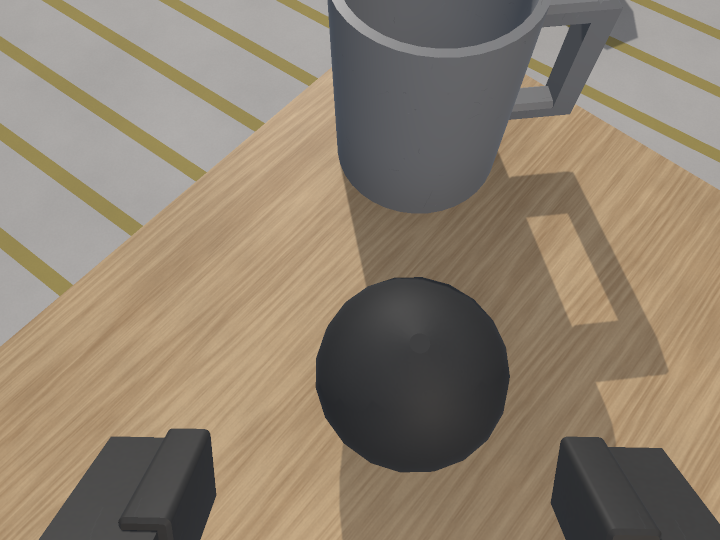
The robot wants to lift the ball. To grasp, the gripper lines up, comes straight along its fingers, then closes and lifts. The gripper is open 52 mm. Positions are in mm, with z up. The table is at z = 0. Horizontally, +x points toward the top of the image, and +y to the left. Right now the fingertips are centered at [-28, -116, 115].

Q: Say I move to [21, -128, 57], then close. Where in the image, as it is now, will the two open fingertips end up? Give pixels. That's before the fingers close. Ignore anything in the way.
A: [326, 303] and [509, 306]

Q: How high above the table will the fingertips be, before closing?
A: 57 mm

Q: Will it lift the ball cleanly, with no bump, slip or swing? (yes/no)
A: no

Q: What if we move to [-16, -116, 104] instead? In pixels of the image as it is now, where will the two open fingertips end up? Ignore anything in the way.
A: [236, 398] and [525, 404]

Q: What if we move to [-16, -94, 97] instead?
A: [129, 403] and [401, 409]

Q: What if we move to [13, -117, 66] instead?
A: [280, 319] and [477, 322]

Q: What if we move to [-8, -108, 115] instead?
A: [182, 338] and [491, 344]

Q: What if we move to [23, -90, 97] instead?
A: [145, 229] and [379, 232]

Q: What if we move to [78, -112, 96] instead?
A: [262, 47] and [460, 49]

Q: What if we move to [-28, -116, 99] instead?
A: [238, 472] and [530, 478]
